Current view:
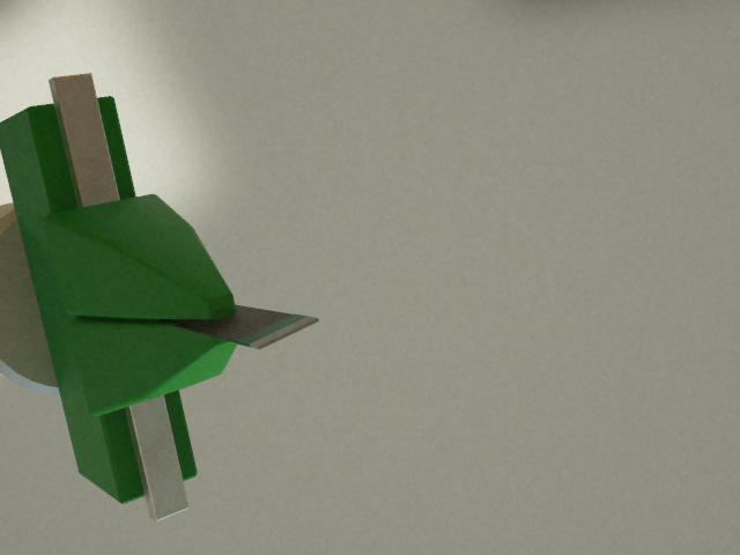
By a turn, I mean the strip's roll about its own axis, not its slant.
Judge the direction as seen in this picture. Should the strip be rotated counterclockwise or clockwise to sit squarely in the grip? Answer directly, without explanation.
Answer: Clockwise
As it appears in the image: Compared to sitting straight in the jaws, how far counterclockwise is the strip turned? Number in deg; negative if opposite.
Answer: 8
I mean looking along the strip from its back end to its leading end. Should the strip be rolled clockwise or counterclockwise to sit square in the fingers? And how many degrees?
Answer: 8° counterclockwise
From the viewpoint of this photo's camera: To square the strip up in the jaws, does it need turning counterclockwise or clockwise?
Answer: Clockwise
